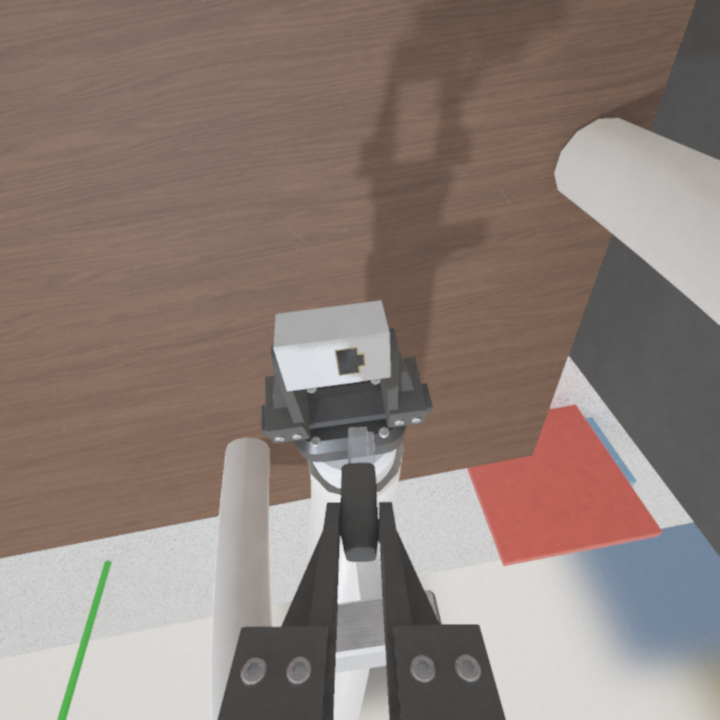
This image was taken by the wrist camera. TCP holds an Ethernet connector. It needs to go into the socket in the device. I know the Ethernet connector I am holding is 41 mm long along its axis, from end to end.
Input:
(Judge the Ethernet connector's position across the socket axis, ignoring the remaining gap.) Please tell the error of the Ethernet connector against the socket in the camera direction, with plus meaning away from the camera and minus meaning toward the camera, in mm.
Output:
+27.0 mm

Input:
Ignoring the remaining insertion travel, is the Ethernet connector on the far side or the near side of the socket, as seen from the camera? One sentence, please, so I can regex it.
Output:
It is on the far side.

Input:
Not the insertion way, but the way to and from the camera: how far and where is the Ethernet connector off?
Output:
27.0 mm too far from the camera

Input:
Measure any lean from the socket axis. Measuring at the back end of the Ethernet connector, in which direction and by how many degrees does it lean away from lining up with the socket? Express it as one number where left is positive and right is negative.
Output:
+6°

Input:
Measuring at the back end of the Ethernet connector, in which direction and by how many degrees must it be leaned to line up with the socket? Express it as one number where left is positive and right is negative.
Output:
-6°
